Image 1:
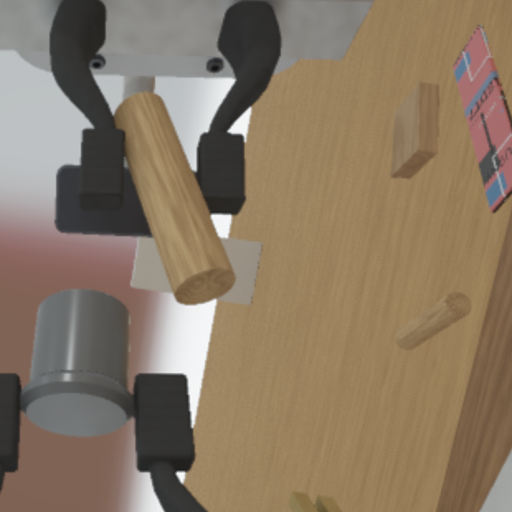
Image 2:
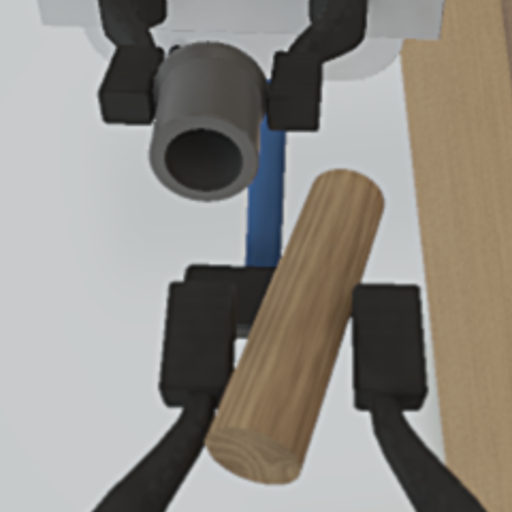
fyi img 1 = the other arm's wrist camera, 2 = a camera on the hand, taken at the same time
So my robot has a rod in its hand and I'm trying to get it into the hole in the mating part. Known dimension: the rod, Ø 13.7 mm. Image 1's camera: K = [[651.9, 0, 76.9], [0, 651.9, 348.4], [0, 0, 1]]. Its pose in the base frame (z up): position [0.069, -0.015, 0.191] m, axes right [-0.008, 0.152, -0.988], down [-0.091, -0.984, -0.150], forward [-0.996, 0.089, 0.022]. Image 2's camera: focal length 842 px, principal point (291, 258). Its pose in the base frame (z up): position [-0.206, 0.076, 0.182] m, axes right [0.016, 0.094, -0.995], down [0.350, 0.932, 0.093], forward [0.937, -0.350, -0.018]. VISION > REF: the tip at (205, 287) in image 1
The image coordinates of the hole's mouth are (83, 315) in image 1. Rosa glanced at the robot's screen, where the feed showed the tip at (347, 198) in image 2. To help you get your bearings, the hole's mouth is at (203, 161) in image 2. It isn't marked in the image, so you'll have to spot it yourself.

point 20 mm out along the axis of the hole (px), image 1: (89, 243)
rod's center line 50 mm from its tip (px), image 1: (143, 124)
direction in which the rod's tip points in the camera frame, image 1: [0.22, 0.86, -0.46]
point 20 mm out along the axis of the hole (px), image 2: (194, 235)
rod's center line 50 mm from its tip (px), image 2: (261, 434)
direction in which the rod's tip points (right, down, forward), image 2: [0.28, -0.70, 0.66]
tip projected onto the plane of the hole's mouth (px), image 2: (345, 175)
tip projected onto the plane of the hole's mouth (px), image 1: (206, 313)
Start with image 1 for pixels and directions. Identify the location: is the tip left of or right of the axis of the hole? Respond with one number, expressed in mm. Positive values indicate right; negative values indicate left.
+26
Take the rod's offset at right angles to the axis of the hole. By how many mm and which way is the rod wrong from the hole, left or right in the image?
26 mm right
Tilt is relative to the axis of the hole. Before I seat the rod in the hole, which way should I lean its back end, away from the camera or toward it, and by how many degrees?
Away from the camera, by 4 degrees.
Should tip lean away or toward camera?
toward
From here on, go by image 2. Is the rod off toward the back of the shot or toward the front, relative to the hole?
Toward the back
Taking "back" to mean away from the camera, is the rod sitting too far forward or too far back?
too far back
